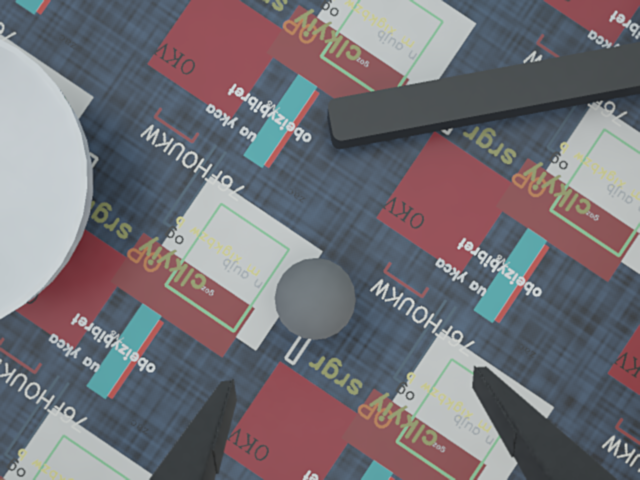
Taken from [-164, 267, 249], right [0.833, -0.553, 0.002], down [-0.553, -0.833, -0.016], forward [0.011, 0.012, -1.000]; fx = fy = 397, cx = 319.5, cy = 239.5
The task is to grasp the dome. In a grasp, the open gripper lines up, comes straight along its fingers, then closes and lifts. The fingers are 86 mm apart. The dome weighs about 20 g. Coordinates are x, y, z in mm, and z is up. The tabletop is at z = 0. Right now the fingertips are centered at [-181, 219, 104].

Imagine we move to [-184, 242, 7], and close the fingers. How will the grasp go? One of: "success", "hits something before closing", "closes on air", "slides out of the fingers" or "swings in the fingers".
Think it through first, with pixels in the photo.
Open fingertips: [243, 302] and [385, 294]
Their height above the table: 7 mm
Way in: clear.
The fingers overlap it by 19 mm from their tips.
Width at the pads: 47 mm
Once gripped, the pads press on it about 15° from head-on.
Weight: about 20 g
Center of mass: [314, 300]
The pads can hold that.
Answer: success
